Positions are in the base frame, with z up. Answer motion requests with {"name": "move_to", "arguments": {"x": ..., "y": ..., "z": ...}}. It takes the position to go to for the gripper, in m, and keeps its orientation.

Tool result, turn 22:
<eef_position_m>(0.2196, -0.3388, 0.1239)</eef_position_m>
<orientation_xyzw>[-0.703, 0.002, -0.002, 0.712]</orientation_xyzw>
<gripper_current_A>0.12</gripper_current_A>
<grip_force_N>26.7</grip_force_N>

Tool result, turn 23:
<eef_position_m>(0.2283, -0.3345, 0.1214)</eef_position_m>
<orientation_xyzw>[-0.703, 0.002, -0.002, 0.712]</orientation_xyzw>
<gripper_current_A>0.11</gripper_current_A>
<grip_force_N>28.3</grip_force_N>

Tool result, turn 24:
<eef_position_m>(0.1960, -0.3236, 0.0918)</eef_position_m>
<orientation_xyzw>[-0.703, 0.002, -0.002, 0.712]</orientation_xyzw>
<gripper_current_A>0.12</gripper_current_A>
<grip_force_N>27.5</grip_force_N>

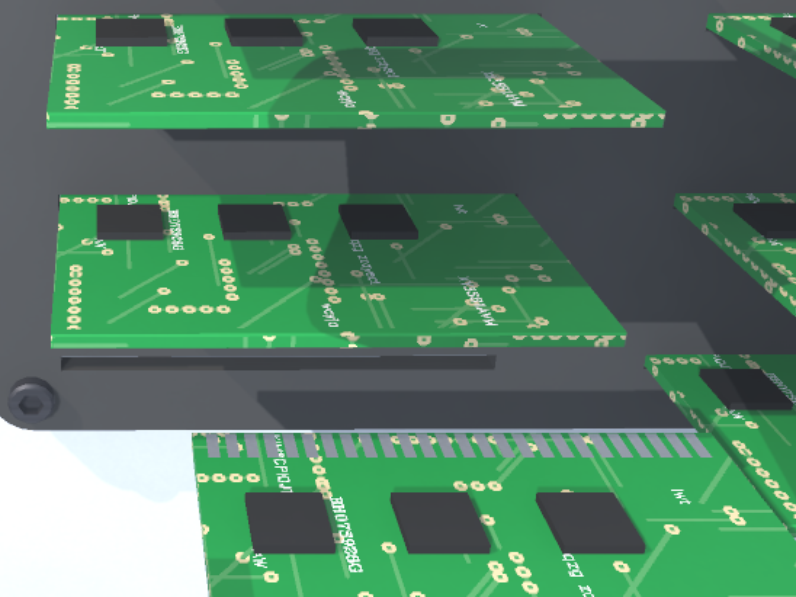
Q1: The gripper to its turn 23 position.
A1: {"name": "move_to", "arguments": {"x": 0.2283, "y": -0.3345, "z": 0.1214}}
